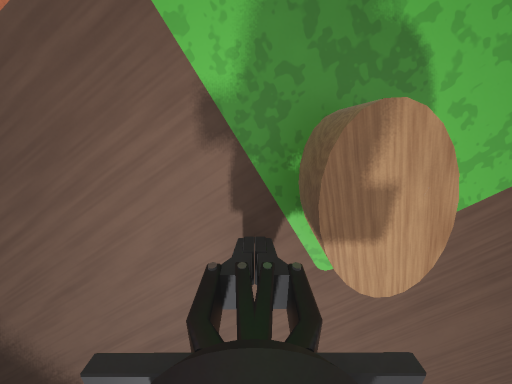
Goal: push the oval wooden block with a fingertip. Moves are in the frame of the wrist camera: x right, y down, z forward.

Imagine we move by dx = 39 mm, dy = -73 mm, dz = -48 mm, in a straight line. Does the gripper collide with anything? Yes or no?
Yes
